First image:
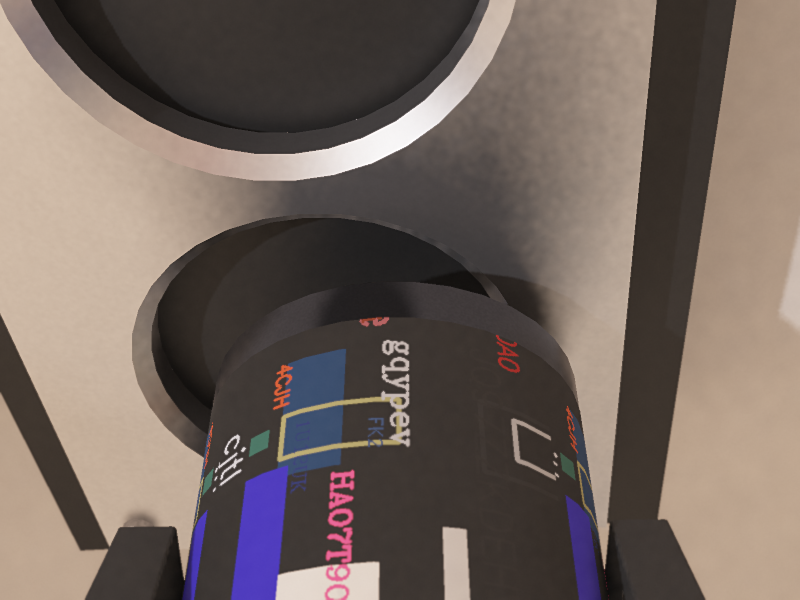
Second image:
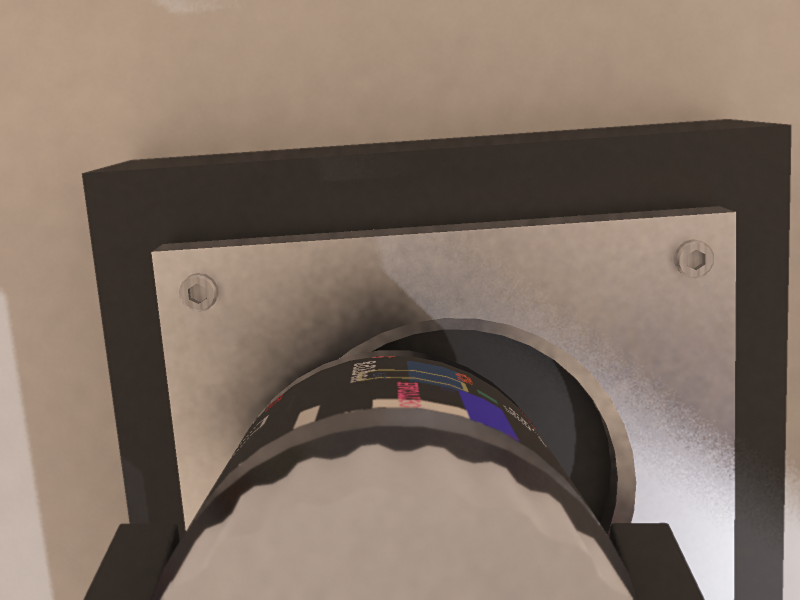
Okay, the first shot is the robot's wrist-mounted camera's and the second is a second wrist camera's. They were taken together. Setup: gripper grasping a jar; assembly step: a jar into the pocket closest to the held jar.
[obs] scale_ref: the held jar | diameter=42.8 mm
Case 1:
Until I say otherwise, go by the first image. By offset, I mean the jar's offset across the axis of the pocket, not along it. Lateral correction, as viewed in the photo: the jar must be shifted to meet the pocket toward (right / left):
Left
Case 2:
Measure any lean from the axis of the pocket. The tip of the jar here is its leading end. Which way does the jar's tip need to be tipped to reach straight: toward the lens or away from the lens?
Away from the lens, by 6.8°.
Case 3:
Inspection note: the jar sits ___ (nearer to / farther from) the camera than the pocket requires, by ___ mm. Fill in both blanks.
Nearer to, 1 mm
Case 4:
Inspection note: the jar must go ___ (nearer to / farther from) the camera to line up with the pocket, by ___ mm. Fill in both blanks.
Farther from, 1 mm
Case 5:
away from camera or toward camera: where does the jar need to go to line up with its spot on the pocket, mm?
away from camera, 1 mm
